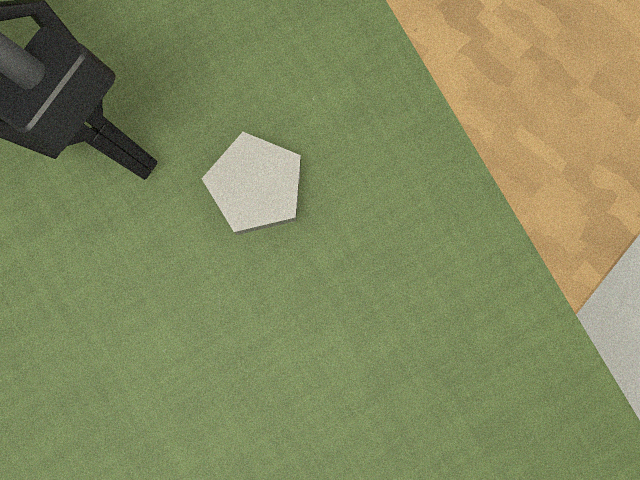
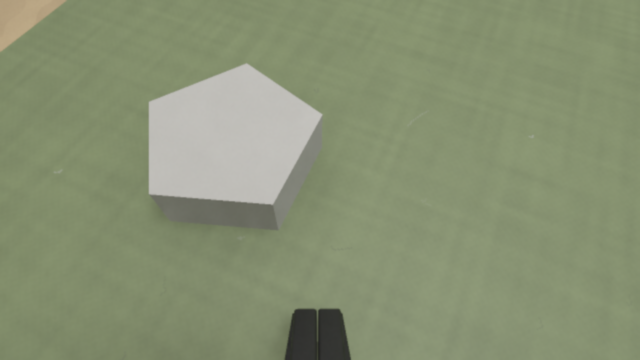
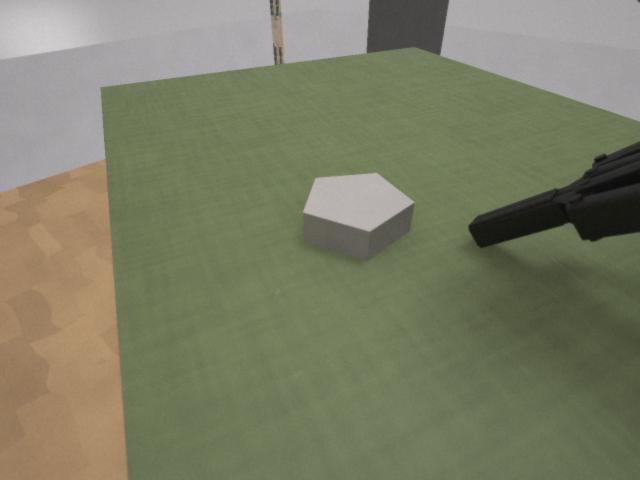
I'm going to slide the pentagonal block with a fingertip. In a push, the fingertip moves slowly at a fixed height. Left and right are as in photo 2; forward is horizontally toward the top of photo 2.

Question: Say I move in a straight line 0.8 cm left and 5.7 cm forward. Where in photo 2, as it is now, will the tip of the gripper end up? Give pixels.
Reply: [295, 149]

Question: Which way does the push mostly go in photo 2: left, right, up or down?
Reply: up

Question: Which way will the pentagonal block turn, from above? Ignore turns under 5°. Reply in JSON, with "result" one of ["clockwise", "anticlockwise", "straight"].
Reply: {"result": "anticlockwise"}
